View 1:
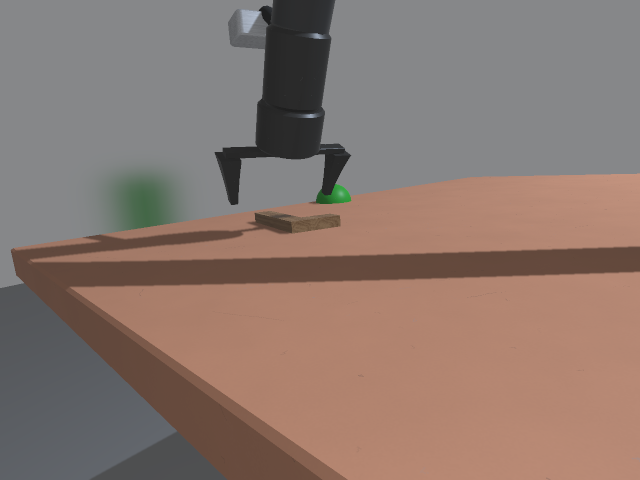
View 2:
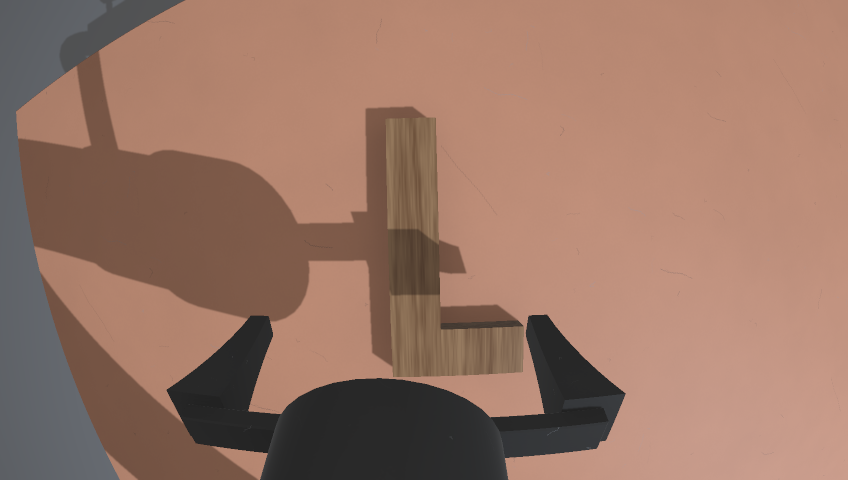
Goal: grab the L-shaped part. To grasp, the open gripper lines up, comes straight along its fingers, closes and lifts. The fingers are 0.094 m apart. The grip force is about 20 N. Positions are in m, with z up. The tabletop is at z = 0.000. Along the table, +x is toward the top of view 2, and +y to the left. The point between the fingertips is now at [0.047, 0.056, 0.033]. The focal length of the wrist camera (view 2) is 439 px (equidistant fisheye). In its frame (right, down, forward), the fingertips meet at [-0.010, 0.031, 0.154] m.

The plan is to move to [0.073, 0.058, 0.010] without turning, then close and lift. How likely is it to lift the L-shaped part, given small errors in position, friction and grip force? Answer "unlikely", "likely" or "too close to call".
too close to call
